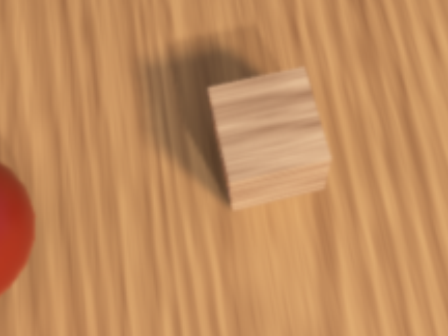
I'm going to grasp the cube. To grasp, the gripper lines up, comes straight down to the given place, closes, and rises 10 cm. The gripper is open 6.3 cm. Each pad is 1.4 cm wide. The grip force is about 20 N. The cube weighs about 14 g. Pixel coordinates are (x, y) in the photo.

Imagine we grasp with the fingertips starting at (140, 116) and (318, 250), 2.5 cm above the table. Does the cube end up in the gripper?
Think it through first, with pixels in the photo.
Way in: clear.
The fingers overlap it by 0.4 cm from their tips.
They only catch its edge, so the first finger pushes it aside.
Answer: No
